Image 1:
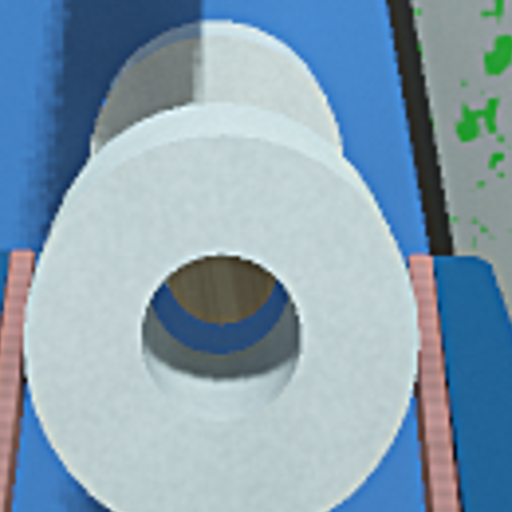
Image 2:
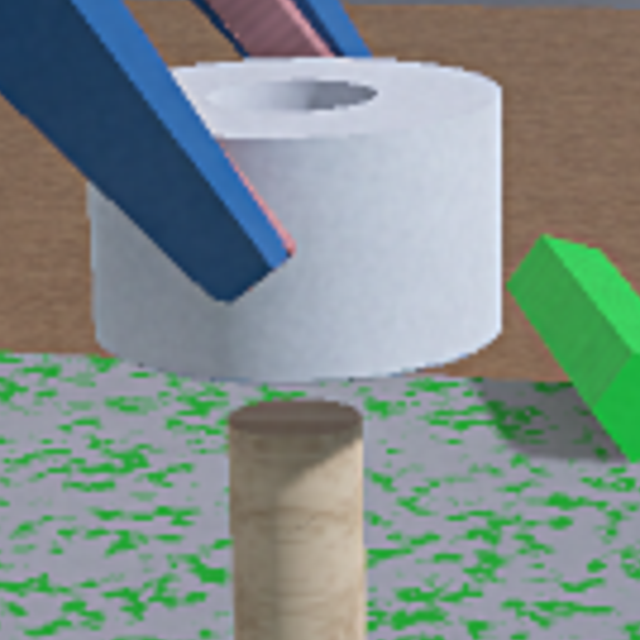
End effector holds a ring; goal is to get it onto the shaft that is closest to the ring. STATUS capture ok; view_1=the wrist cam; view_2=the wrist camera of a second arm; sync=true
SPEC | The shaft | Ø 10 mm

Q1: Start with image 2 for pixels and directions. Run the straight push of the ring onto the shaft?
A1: Yes. It's lined up and straight, so guide it straight on.
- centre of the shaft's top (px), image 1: (221, 265)
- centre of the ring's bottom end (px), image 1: (218, 280)
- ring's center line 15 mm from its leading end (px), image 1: (221, 329)
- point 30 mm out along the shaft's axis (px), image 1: (227, 366)
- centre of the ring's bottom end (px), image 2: (298, 328)
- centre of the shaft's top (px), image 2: (294, 417)
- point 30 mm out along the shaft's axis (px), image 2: (284, 11)
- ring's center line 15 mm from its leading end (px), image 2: (293, 126)
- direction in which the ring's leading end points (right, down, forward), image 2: [0.03, 0.94, 0.33]
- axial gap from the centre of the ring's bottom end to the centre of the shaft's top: 7 mm
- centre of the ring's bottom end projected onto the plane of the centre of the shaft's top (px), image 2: (300, 416)
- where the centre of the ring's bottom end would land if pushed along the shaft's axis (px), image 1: (218, 261)
